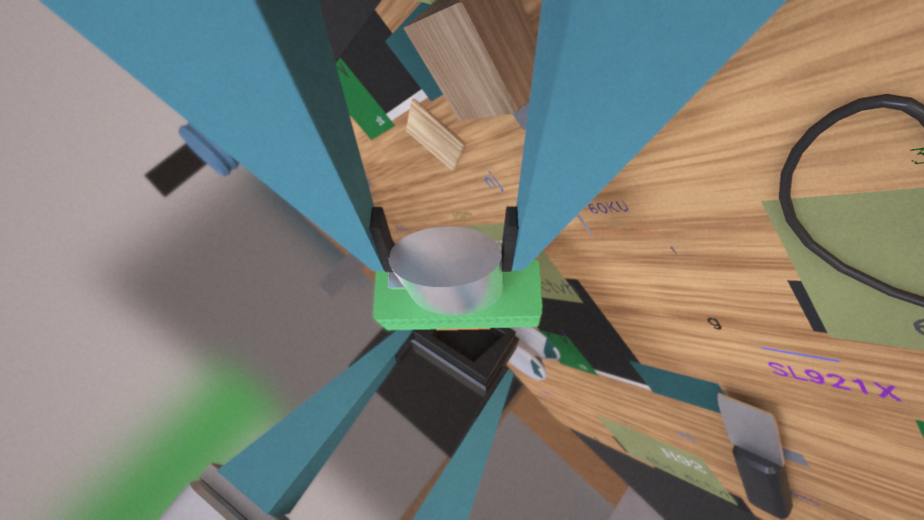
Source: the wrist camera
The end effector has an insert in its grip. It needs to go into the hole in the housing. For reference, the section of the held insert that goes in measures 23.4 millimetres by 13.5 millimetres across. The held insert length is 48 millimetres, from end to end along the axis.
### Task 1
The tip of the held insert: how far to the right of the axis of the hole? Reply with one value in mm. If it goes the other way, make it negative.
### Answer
-0.1

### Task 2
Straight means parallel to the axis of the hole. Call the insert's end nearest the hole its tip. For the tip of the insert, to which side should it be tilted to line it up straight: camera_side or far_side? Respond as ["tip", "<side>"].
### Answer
["tip", "camera_side"]

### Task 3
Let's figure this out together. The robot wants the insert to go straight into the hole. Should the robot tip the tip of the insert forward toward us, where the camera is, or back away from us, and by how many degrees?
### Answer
Forward toward us, 7 degrees.

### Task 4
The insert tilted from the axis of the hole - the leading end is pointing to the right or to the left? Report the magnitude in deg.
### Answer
right, 5°

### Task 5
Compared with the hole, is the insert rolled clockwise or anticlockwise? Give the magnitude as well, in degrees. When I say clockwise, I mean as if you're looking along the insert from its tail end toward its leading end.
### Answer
anticlockwise, 33°

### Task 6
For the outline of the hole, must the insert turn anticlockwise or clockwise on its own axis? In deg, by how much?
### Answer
clockwise, 33°

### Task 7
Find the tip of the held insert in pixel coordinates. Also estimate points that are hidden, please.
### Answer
[463, 309]

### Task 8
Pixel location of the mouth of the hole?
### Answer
[464, 331]

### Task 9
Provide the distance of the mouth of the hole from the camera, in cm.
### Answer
17.6 cm

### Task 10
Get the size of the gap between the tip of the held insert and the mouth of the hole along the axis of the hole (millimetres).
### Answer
23.4 mm

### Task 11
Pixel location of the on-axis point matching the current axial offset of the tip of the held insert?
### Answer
[463, 308]

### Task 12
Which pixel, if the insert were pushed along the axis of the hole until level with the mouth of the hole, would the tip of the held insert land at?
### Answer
[464, 332]
